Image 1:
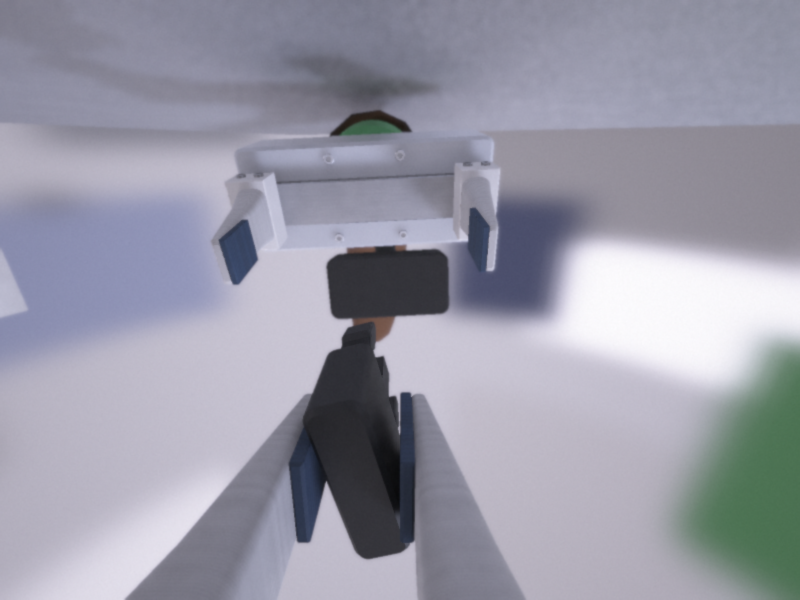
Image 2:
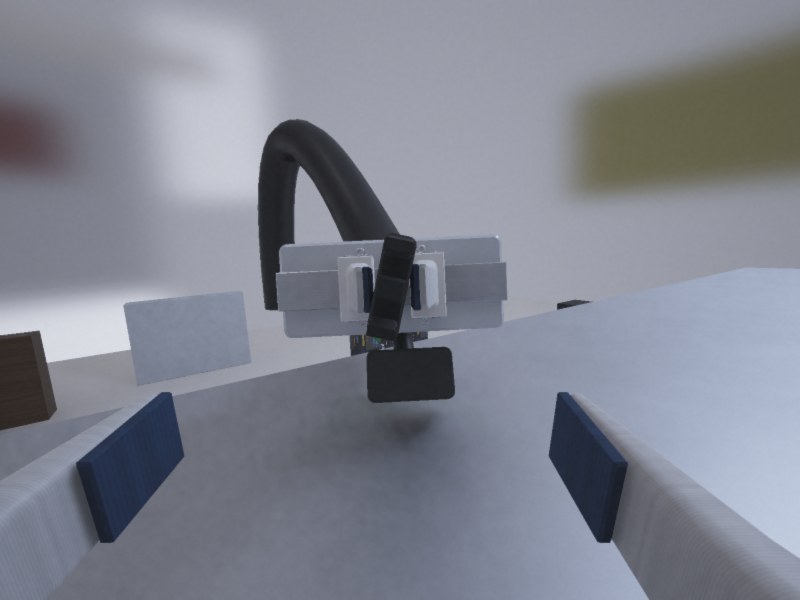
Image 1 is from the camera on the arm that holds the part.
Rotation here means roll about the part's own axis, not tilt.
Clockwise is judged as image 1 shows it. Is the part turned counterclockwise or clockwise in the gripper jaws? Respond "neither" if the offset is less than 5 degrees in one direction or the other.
Counterclockwise
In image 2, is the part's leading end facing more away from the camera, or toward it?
Toward
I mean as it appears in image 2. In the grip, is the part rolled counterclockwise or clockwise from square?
Clockwise
